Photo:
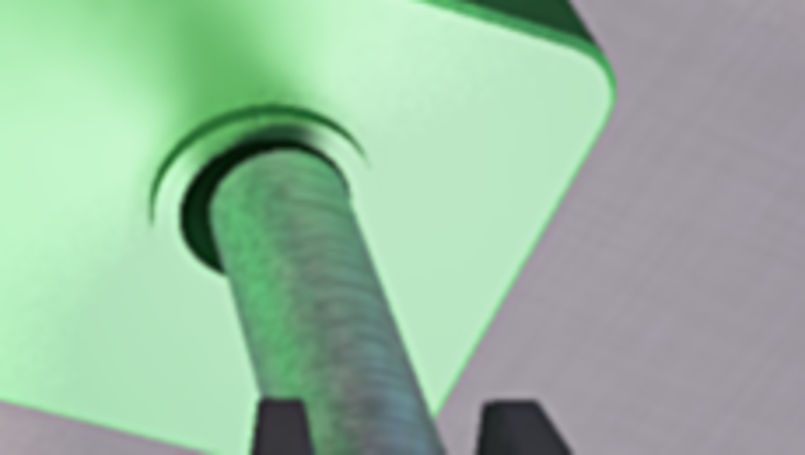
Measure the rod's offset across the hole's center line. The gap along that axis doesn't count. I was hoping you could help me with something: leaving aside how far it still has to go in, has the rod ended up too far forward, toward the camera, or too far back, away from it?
forward

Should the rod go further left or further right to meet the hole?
left
